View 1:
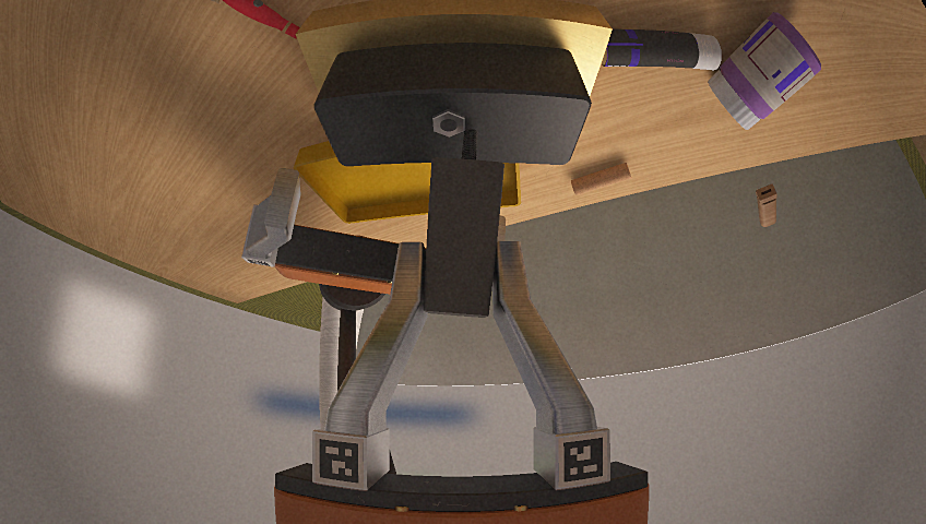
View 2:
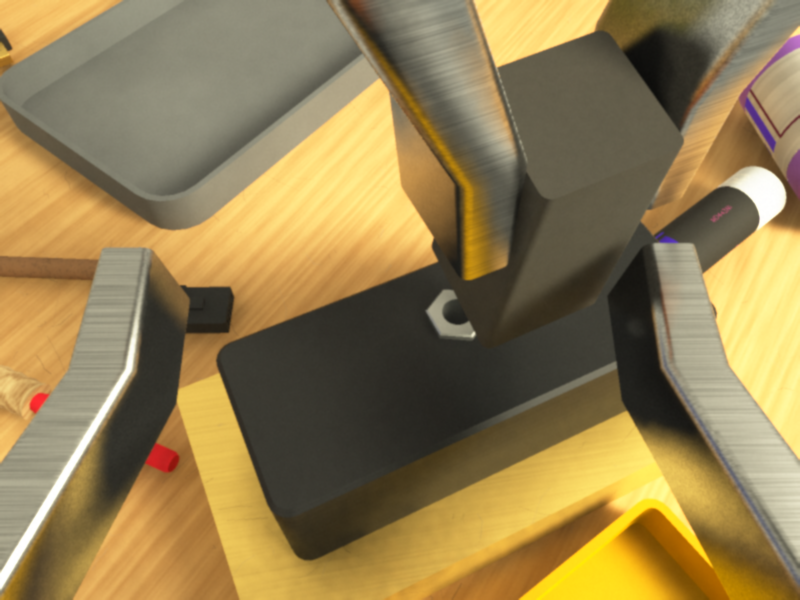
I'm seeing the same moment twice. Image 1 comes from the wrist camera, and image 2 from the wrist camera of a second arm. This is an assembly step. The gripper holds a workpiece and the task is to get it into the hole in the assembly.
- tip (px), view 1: (470, 132)
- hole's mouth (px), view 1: (448, 125)
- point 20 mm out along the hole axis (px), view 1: (447, 161)
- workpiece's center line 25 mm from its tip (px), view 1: (466, 185)
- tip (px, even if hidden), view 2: (498, 306)
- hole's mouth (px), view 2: (457, 311)
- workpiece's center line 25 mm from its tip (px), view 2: (516, 262)
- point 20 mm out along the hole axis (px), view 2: (463, 260)
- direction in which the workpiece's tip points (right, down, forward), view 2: [-0.01, 0.37, 0.93]
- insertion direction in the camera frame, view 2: [0.01, 0.56, 0.83]
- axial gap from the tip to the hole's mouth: 0.8 mm
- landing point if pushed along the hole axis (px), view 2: (498, 308)
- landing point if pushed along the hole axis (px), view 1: (470, 130)
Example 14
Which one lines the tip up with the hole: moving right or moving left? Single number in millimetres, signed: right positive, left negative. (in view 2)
-9.3
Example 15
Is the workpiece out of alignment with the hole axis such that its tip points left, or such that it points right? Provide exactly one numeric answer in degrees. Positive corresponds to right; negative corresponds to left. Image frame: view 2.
-3
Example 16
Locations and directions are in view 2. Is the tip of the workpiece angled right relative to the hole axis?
no
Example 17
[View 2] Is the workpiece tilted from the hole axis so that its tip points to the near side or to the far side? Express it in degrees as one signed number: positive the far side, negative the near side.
12
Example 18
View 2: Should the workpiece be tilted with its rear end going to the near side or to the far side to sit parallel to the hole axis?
far side
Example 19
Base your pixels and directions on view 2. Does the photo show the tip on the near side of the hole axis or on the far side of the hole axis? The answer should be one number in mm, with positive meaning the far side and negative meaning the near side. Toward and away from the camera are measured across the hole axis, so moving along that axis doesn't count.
2.8
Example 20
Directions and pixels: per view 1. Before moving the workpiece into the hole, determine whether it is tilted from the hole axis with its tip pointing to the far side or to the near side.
near side
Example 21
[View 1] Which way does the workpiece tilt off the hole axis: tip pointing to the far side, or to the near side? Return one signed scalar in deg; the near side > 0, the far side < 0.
12
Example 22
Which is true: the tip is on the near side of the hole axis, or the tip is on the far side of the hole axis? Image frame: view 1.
far side
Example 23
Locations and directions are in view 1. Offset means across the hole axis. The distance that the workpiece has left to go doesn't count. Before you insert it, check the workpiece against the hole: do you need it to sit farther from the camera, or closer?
Closer
